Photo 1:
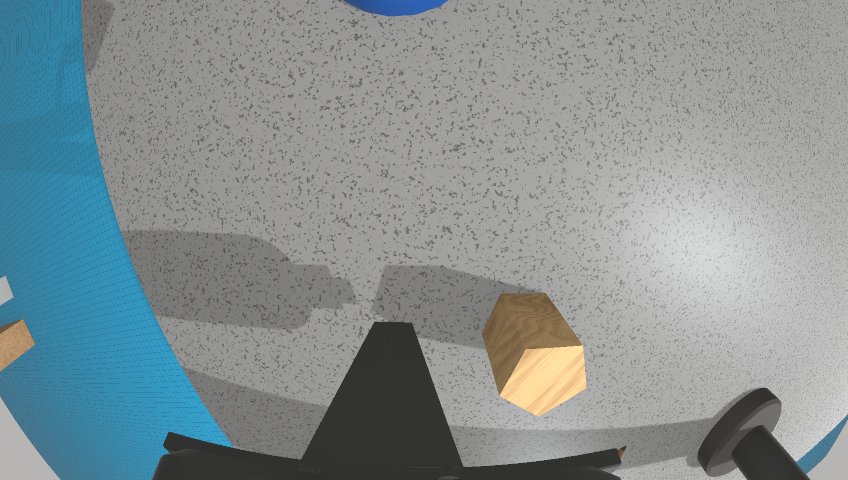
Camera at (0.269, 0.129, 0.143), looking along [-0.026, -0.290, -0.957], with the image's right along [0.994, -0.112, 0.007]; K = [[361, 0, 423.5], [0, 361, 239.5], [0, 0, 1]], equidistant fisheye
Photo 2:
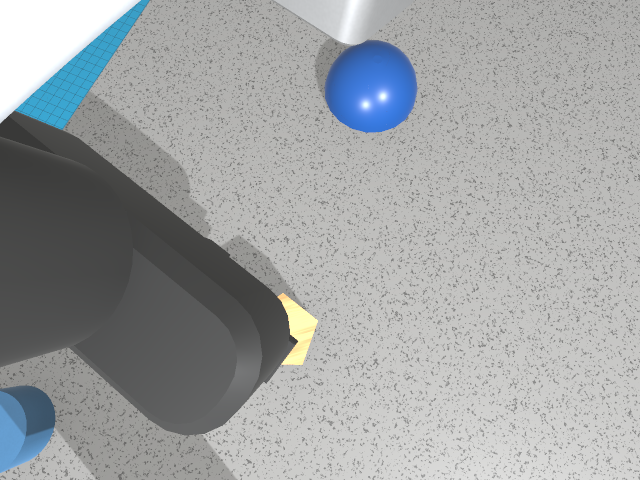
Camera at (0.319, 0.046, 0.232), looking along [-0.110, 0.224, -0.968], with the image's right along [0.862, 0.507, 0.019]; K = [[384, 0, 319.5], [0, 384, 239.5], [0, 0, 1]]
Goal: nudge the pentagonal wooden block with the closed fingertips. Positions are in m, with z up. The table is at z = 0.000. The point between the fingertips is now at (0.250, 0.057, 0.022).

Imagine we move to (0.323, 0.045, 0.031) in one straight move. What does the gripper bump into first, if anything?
The pentagonal wooden block

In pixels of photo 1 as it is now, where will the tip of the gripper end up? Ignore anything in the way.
(580, 344)
